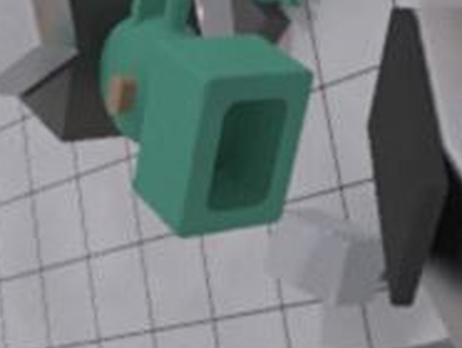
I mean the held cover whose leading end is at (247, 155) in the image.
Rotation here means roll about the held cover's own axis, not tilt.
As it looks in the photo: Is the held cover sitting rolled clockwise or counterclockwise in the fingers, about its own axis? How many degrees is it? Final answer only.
11° counterclockwise
